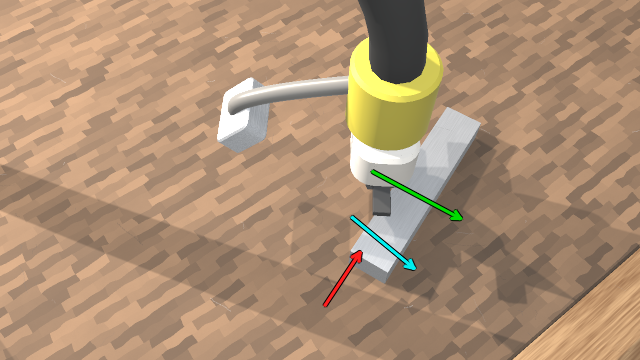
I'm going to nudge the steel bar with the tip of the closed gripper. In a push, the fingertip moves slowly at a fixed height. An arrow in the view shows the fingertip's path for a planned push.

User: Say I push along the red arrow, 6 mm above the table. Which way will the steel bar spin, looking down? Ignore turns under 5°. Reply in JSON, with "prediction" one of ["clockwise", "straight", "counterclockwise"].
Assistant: {"prediction": "straight"}
